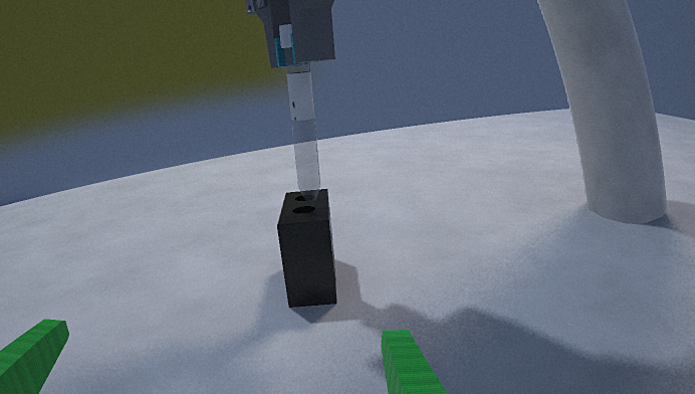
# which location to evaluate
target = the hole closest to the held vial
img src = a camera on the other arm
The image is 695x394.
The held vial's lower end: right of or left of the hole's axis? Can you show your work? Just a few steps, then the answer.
Tip at (311, 204), hole at (303, 209)
Gap along the axis ≈ 2.2 mm
Pushed straight in, it lands at (311, 208)
Its miss has a component of 7.9 px right
Scale that way ≈ 1.78 px/mm
Offset = 7.9 / 1.78 = 4.4 mm
So: right
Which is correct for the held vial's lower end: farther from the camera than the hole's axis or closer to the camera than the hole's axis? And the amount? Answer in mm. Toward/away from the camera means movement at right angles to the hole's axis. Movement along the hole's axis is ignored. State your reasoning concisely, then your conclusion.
Tip at (311, 204), hole at (303, 209)
Gap along the axis ≈ 2.2 mm
Pushed straight in, it lands at (311, 208)
Its miss has a component of 0.4 px farther from the camera
Scale that way ≈ 0.55 px/mm
Offset = 0.4 / 0.55 = 0.7 mm
So: farther, 0.7 mm
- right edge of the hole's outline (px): (315, 208)
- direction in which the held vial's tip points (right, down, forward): [0.09, 0.92, 0.39]
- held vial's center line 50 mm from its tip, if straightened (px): (301, 115)
